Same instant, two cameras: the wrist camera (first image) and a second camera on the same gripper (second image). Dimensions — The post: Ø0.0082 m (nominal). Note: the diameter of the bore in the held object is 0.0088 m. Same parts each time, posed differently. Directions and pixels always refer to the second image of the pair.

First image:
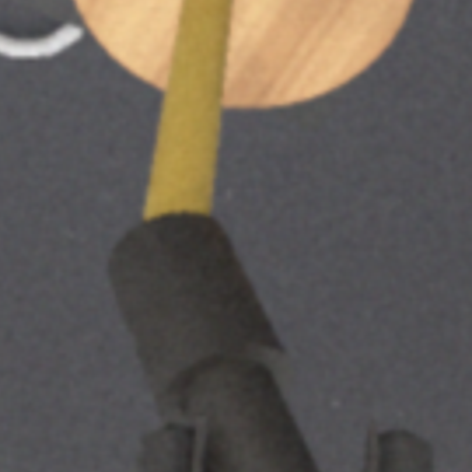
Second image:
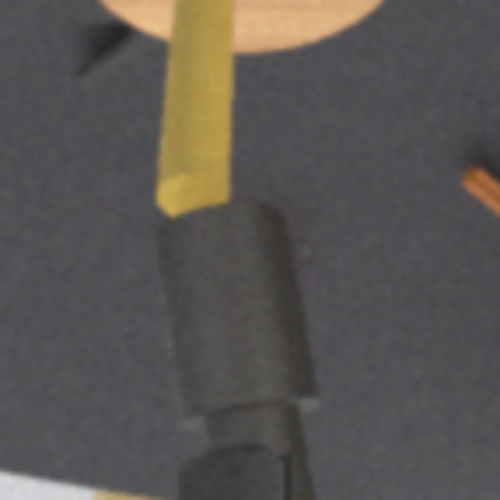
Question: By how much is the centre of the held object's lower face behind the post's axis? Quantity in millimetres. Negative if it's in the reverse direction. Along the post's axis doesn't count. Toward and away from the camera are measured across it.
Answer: -1.7
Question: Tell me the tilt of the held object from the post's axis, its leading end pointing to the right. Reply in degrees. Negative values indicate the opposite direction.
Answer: -11
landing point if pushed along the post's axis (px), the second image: (220,189)

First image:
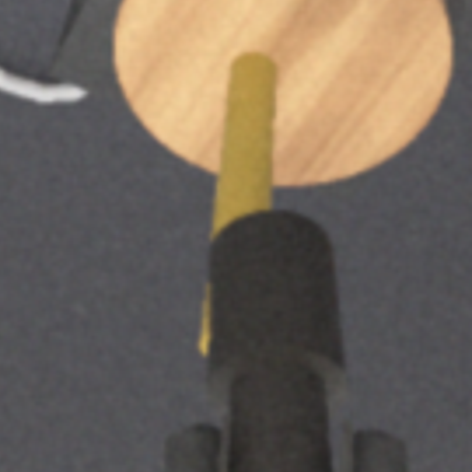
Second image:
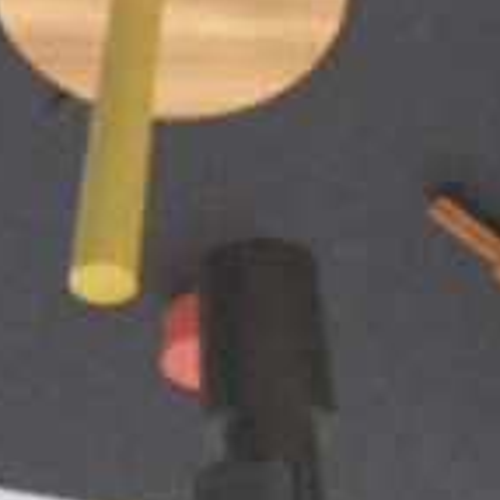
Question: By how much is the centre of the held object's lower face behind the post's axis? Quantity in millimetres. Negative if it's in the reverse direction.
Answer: -5.3
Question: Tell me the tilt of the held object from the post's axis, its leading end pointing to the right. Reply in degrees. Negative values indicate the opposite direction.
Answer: -4
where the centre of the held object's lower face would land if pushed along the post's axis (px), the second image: (256,267)

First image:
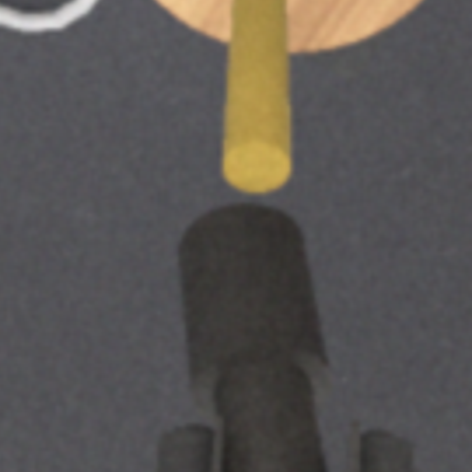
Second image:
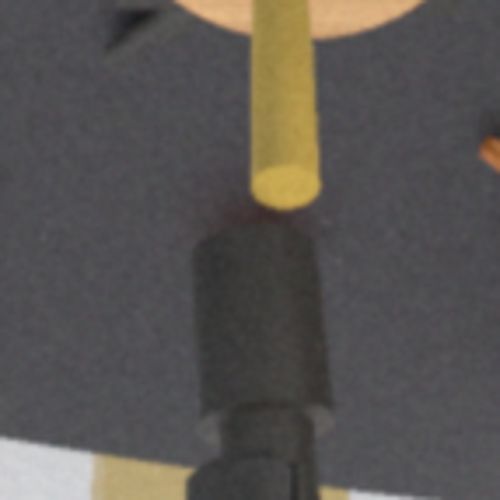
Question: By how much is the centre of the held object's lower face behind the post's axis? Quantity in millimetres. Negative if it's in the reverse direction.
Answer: -0.1
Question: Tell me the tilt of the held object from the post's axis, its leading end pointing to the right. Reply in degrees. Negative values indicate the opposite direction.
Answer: -3
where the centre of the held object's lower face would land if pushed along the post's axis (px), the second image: (253,186)
